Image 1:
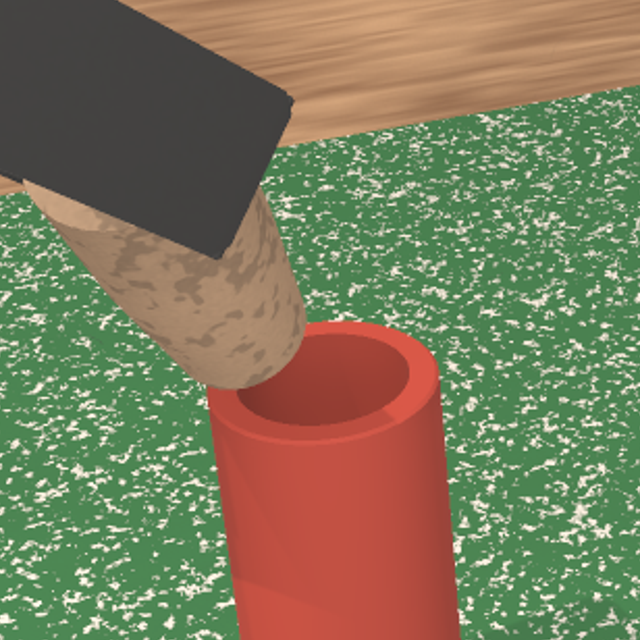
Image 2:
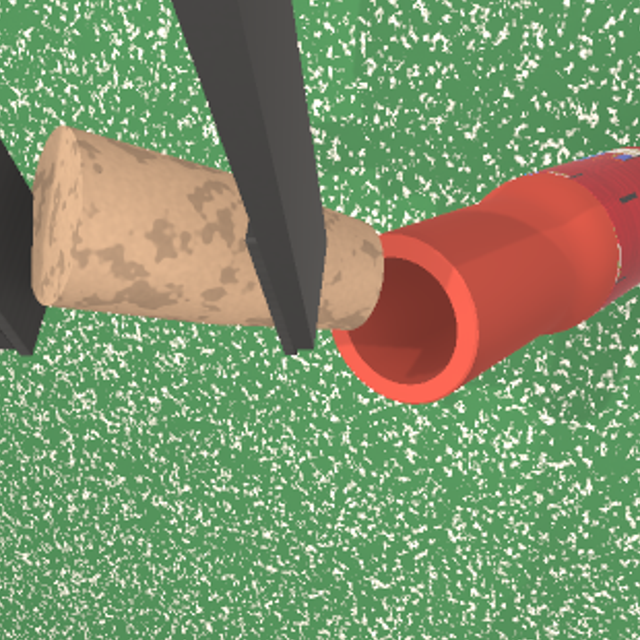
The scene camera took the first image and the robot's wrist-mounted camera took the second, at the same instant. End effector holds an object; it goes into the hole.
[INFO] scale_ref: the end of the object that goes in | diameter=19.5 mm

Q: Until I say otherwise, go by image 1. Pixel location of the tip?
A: (239, 327)
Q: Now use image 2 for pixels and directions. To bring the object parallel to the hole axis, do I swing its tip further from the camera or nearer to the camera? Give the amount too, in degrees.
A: 18° further
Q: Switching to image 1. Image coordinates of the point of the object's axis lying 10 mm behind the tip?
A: (212, 285)
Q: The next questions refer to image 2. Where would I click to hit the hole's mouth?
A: (399, 322)
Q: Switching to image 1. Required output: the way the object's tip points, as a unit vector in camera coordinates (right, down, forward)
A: [0.16, 0.48, 0.87]
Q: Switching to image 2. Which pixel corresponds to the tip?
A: (353, 275)
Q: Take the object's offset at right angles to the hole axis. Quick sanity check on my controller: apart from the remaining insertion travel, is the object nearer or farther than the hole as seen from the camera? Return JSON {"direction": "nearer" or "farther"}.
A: {"direction": "nearer"}
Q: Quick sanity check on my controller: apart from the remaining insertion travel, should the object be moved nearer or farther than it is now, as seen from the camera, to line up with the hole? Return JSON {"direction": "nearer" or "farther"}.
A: {"direction": "farther"}
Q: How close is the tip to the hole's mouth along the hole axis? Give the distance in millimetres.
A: 9.8 mm
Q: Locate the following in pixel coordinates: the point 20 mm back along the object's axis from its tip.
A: (220, 249)
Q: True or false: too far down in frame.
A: False
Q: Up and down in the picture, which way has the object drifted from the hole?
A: Up
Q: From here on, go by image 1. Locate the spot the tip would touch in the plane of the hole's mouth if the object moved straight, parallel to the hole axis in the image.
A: (248, 400)
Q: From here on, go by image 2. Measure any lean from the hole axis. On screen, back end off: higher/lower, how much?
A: Higher, 27°
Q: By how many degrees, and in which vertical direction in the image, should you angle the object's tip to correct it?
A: 27° up
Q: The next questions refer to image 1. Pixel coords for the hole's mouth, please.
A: (323, 378)
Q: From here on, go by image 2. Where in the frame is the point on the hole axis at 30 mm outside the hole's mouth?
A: (281, 378)
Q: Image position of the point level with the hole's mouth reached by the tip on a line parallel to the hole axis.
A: (388, 262)
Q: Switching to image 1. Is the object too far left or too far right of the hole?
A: left
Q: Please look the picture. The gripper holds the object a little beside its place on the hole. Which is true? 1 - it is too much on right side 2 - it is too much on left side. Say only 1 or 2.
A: 2
